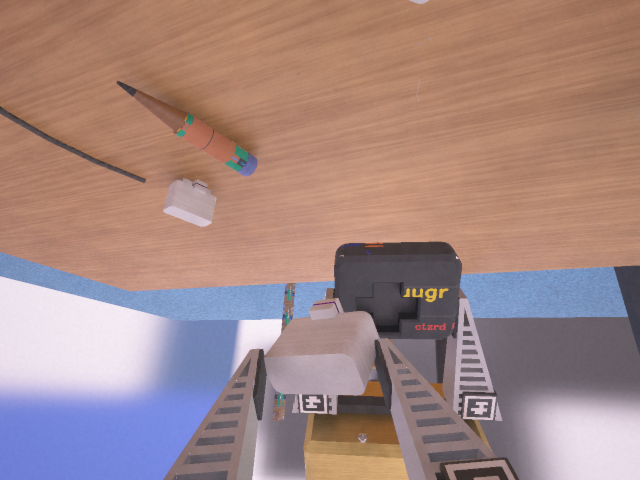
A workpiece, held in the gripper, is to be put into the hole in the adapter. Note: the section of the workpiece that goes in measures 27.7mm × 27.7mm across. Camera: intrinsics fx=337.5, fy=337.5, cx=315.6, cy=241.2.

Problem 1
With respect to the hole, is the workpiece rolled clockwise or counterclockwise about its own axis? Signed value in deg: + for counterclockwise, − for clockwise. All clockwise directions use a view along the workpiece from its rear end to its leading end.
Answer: 19
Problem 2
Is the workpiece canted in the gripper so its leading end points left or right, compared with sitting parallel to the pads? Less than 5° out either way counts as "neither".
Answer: Right
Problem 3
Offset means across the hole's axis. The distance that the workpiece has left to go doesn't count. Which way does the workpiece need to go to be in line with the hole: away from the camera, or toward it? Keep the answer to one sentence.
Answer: It needs to go away from the camera.
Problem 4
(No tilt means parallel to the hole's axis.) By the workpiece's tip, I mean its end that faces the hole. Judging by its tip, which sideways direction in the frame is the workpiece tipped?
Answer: Right
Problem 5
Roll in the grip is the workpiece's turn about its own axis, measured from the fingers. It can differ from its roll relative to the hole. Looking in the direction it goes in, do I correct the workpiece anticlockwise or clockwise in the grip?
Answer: clockwise
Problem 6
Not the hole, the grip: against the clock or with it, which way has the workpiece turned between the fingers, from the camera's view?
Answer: against
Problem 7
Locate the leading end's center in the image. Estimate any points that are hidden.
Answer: (337, 323)
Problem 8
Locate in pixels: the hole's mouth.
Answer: (387, 309)
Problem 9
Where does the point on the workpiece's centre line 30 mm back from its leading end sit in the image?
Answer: (312, 370)
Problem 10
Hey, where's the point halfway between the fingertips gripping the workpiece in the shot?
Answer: (320, 355)
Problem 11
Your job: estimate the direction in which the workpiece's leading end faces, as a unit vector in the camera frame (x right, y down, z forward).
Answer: [0.37, -0.39, 0.84]
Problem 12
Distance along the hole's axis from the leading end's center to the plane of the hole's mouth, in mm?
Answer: 13.9 mm
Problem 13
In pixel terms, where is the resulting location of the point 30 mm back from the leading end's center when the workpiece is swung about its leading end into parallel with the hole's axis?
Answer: (334, 374)
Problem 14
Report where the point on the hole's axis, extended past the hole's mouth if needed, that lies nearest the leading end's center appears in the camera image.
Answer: (390, 328)
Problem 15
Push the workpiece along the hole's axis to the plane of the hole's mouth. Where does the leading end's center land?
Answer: (338, 305)
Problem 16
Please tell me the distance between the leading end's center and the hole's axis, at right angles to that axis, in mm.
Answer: 23.8 mm
